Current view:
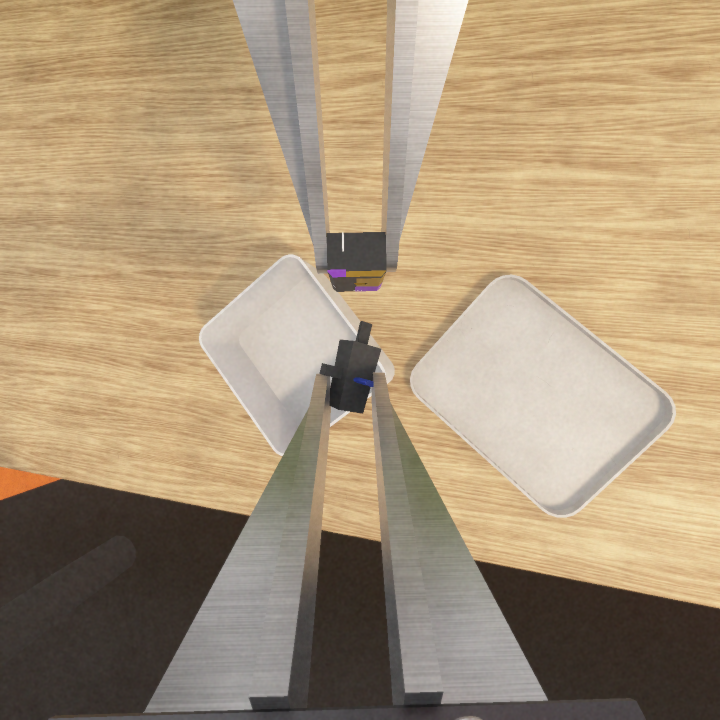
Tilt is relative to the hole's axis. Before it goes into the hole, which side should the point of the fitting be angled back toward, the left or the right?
It should be angled back toward the left.
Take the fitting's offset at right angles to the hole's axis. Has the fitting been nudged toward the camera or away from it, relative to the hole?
Away from it
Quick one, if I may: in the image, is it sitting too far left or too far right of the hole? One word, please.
right
